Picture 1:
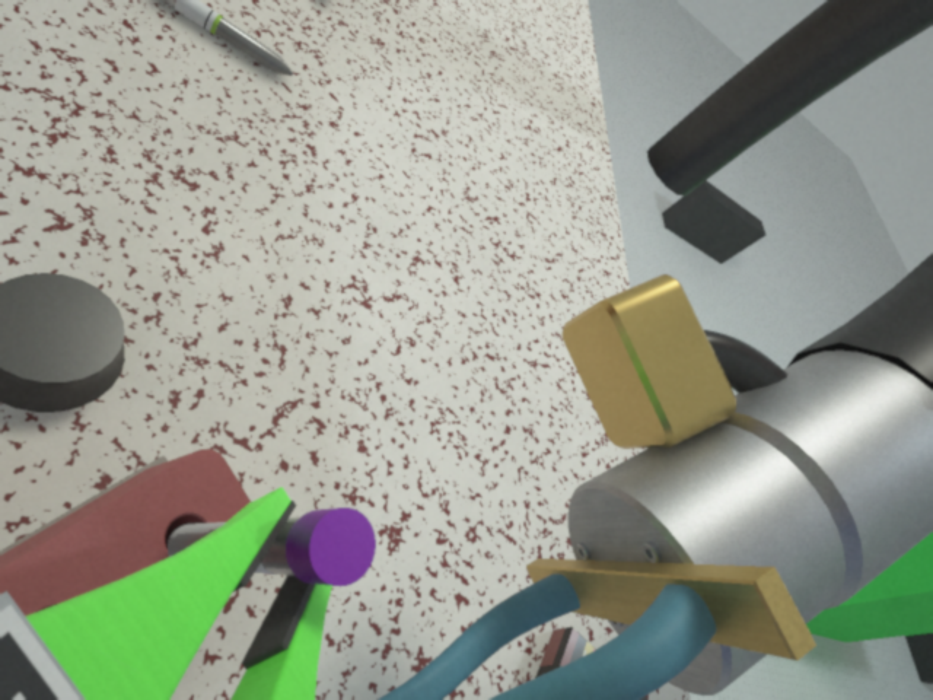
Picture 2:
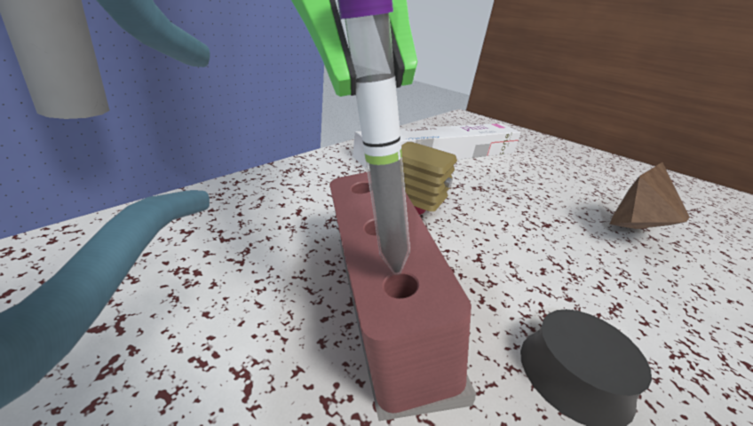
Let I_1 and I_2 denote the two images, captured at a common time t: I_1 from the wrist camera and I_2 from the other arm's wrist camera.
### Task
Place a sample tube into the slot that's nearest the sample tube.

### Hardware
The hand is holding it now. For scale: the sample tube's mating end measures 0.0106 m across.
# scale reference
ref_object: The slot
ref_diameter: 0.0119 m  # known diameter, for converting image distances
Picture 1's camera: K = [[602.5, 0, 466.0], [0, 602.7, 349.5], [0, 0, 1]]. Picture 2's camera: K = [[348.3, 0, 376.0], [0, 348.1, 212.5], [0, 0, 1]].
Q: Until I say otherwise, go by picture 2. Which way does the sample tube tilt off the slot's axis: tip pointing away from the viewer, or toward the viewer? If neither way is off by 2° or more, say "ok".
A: toward

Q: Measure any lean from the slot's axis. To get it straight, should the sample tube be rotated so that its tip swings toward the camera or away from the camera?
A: Away from the camera

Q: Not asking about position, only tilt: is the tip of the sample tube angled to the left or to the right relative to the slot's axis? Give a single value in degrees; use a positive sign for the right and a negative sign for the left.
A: +1

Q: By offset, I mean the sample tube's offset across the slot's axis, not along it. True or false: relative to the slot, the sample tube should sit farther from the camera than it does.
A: False

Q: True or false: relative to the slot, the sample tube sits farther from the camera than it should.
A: True
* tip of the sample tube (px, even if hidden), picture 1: (177, 545)
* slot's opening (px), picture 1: (187, 536)
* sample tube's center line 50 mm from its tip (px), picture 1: (251, 545)
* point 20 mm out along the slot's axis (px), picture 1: (216, 532)
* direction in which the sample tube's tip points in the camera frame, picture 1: [-0.66, 0.23, 0.71]
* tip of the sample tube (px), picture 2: (397, 272)
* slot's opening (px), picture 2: (400, 284)
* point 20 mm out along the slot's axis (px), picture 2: (396, 239)
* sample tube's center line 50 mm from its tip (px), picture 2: (381, 137)
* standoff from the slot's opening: 2.1 mm
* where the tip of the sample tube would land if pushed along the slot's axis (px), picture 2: (397, 276)
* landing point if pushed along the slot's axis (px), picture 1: (174, 545)
